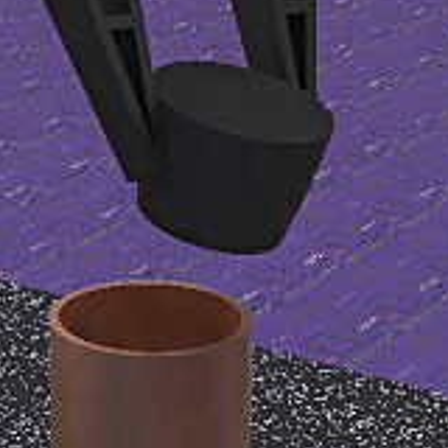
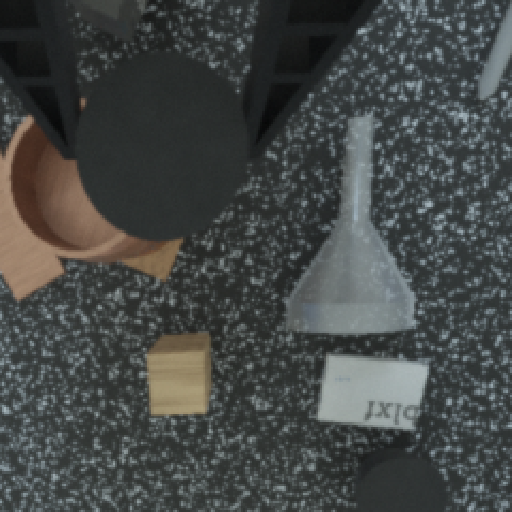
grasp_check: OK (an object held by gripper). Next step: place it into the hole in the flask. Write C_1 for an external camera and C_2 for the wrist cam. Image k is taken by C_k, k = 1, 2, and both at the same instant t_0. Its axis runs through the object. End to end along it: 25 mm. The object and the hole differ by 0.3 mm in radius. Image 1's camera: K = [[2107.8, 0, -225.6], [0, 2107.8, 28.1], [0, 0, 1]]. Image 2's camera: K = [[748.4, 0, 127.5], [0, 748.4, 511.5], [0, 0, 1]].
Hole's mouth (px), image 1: (149, 316)
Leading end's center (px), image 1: (209, 217)
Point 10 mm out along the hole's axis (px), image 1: (148, 266)
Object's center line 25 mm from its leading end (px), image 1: (241, 102)
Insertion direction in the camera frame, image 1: [0.05, 0.97, 0.24]
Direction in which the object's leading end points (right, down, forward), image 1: [-0.17, 0.91, 0.38]
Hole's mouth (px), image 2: (74, 180)
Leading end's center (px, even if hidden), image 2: (160, 134)
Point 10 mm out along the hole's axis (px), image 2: (65, 178)
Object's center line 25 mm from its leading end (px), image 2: (161, 152)
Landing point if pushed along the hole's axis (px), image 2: (165, 140)
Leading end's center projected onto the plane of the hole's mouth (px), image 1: (209, 275)
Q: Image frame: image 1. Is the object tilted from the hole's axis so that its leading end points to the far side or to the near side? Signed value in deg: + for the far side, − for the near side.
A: 6
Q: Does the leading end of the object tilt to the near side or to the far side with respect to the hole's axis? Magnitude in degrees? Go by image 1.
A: Far side, 6°
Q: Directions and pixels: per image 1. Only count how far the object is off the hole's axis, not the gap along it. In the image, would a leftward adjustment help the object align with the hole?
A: Yes
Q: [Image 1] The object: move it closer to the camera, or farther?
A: Closer
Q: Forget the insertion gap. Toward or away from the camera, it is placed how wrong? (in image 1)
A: Too far away from the camera
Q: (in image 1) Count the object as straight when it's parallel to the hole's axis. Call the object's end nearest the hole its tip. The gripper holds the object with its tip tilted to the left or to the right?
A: The tip is tilted to the left.
